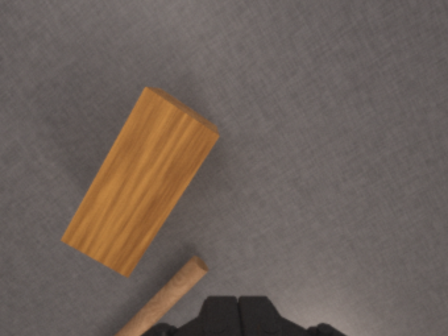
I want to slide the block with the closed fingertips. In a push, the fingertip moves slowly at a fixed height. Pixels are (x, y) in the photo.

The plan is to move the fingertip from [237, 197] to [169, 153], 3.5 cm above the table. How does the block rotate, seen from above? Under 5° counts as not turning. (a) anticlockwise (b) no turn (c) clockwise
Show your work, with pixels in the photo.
In the photo, it goes mostly left.
The center of mass is at [145, 178].
The push's line passes above the center of mass.
Pushing left, above the center of mass, turns it counterclockwise.
Answer: a
